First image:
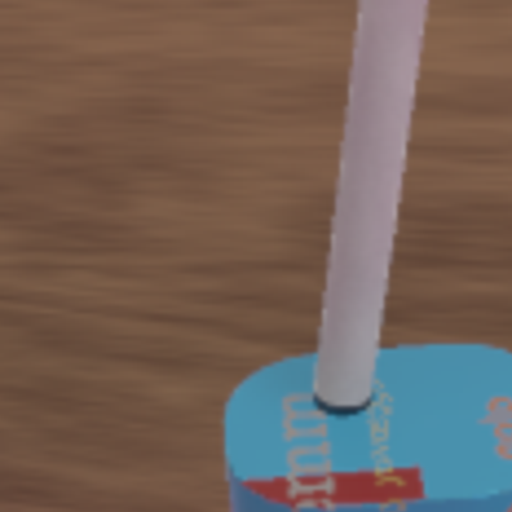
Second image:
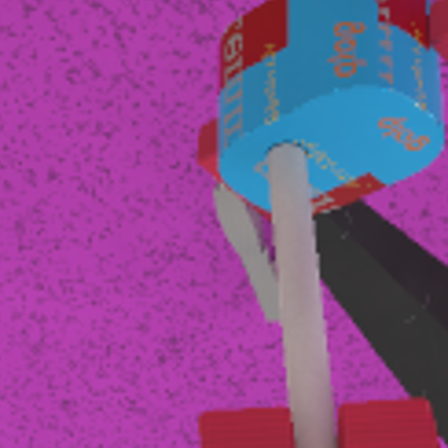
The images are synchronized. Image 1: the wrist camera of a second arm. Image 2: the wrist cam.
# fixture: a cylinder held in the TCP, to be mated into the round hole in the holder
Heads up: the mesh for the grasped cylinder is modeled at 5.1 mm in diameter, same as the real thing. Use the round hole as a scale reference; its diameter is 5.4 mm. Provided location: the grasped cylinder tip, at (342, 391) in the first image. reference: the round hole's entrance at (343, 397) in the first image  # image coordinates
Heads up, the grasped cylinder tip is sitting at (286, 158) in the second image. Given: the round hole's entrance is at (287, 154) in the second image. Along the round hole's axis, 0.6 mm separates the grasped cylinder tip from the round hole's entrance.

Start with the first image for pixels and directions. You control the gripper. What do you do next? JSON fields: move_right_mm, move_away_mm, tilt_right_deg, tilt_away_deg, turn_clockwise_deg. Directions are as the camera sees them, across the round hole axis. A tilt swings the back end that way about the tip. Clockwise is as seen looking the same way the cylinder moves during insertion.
{"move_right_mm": 0.1, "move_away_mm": -0.1, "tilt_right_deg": -9, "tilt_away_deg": -6, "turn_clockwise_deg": 0}
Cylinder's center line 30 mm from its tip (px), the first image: (385, 64)
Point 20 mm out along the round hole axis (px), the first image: (334, 203)
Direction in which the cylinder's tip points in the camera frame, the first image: [-0.10, 0.77, 0.63]
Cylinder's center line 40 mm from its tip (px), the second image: (311, 409)
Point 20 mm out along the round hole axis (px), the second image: (289, 288)
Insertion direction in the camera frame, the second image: [0.00, -0.92, 0.38]
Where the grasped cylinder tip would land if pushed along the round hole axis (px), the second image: (286, 154)
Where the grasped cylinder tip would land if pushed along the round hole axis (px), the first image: (342, 396)
